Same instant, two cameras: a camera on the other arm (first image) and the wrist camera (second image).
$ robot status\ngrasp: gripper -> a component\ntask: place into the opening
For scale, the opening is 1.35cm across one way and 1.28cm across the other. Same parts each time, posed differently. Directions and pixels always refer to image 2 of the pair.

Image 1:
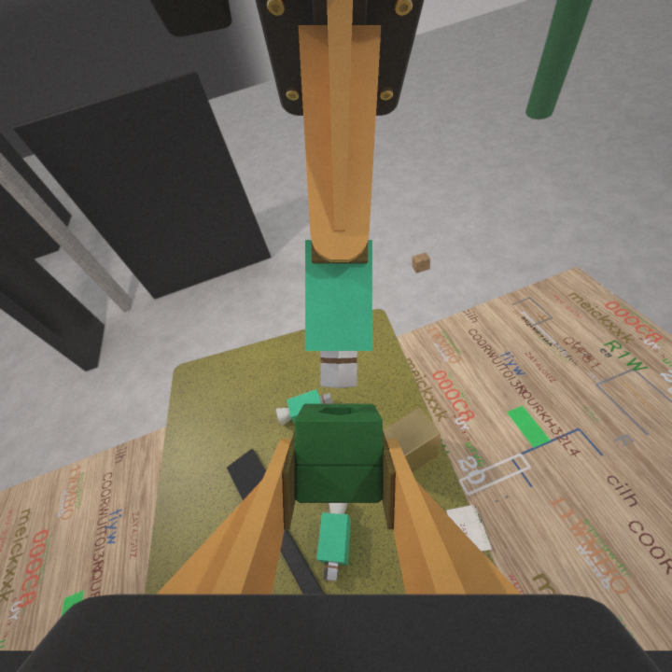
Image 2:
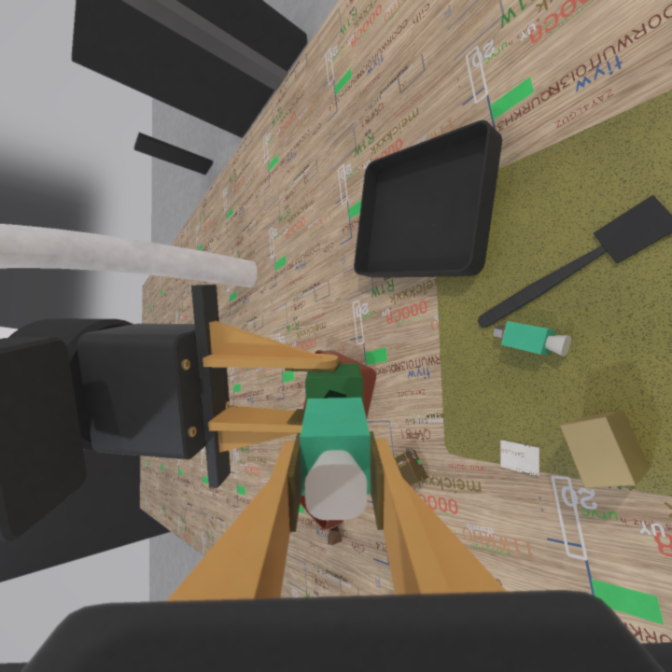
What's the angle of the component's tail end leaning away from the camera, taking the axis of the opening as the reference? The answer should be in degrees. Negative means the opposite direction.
0

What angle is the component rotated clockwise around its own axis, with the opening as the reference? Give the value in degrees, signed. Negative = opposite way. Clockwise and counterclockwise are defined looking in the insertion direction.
0

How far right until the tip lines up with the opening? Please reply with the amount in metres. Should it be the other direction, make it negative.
0.0000

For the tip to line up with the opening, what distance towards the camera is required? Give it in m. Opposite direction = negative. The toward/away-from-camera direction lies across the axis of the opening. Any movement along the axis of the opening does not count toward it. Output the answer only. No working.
0.0000

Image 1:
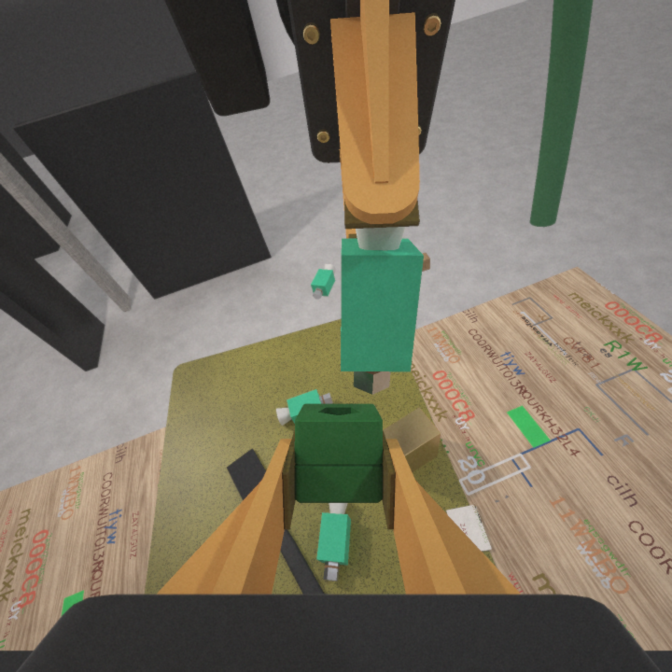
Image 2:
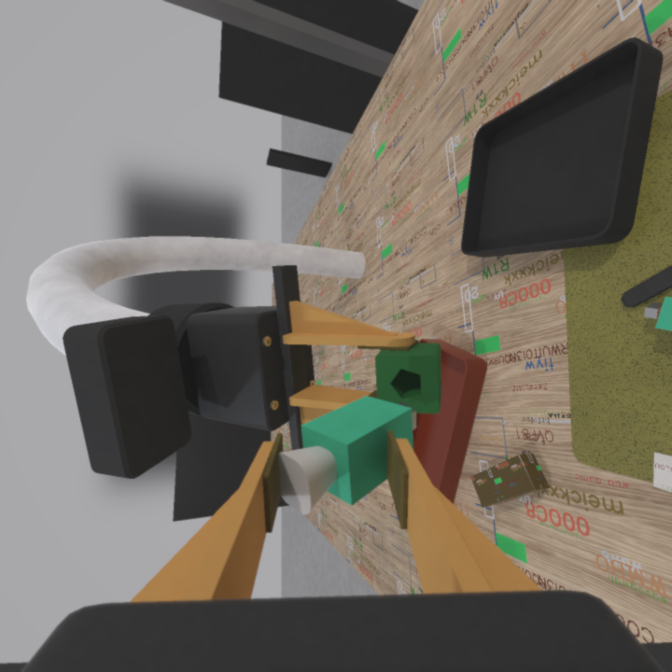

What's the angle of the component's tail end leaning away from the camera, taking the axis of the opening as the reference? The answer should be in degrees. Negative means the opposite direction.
10

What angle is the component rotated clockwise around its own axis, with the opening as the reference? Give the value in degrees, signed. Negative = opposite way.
0

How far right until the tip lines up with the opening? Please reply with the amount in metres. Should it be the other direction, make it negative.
-0.0040

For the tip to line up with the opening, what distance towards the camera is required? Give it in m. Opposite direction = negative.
0.0096

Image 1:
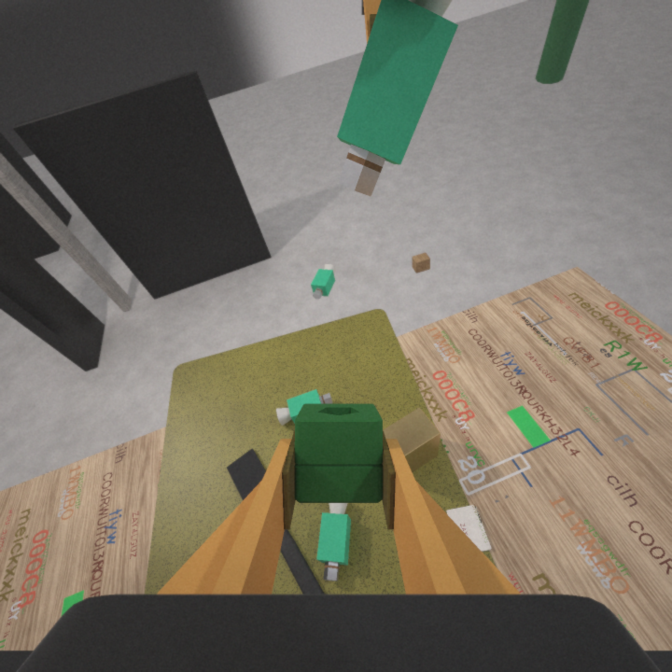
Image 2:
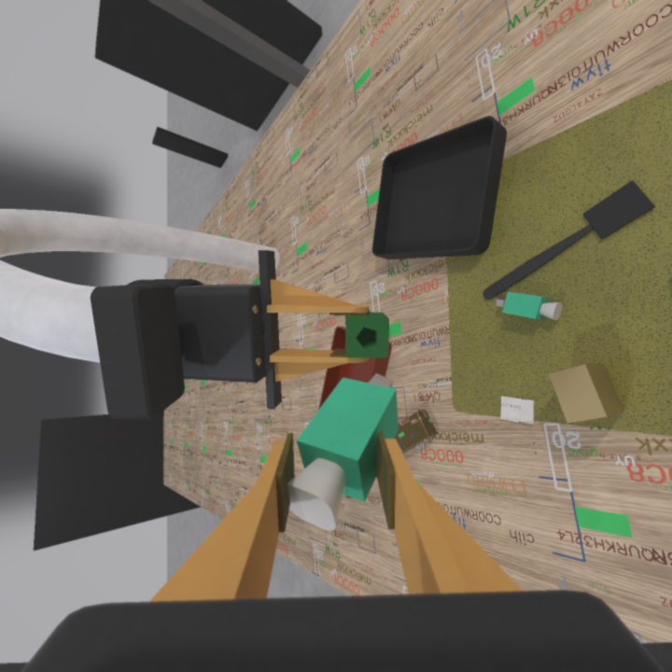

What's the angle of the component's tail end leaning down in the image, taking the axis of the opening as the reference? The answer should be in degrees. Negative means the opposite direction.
21

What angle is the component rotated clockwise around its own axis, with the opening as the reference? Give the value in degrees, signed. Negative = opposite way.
-2

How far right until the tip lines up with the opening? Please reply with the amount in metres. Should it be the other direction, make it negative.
-0.0009

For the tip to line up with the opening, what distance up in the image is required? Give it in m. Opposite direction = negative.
0.0052

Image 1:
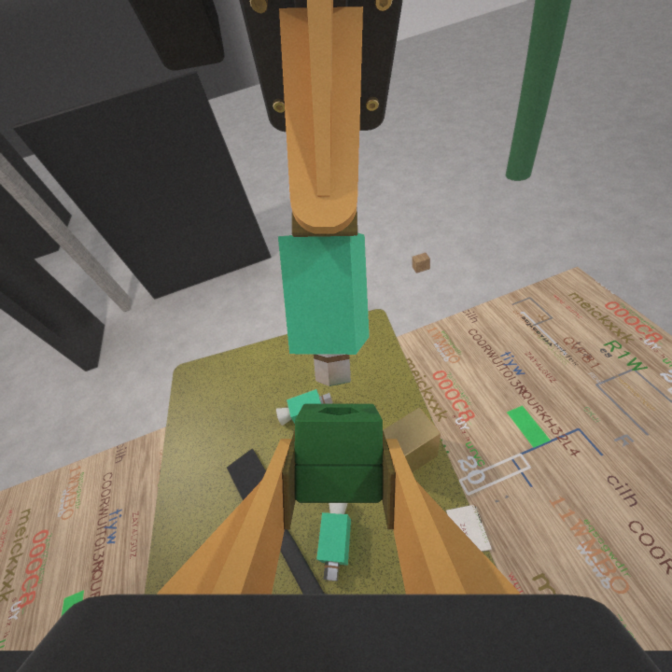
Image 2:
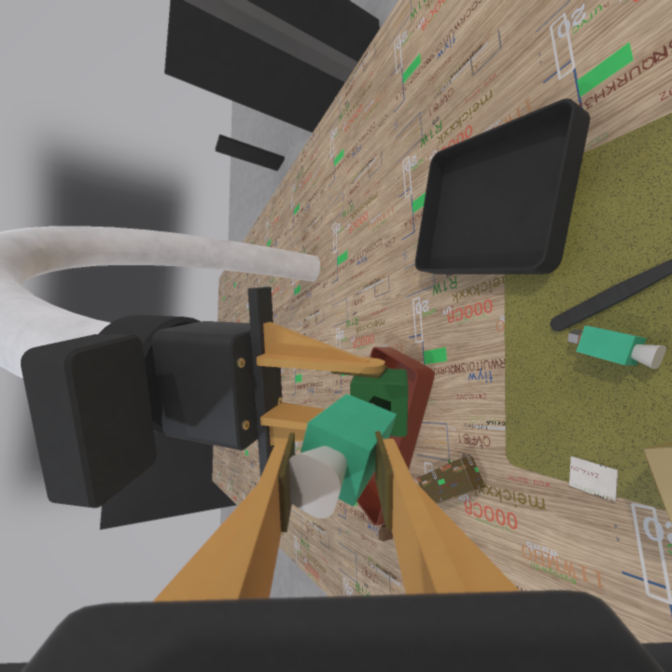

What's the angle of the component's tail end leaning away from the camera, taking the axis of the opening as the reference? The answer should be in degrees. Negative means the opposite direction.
-2

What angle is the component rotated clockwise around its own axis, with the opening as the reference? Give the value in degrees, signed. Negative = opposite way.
15

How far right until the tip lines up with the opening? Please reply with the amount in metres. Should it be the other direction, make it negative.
0.0020

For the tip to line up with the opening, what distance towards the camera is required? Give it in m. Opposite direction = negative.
-0.0011

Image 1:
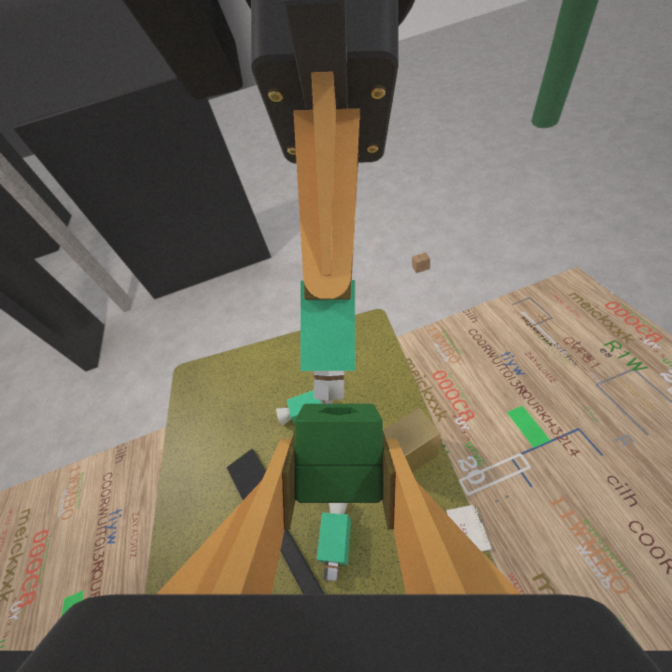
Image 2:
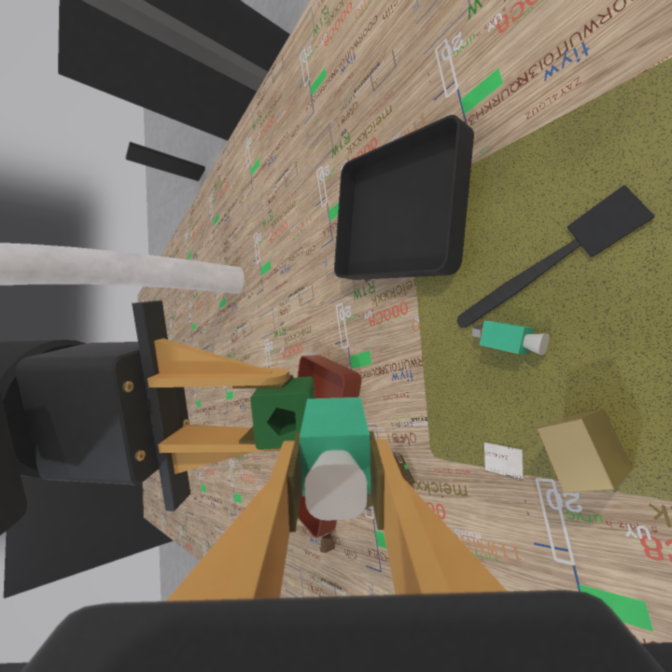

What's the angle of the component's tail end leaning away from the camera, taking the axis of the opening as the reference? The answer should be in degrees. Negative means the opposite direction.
0

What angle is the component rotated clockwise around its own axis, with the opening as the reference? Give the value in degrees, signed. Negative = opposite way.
2

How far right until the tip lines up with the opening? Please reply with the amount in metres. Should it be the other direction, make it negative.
-0.0215

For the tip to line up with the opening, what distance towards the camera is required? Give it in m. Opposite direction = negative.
-0.0089
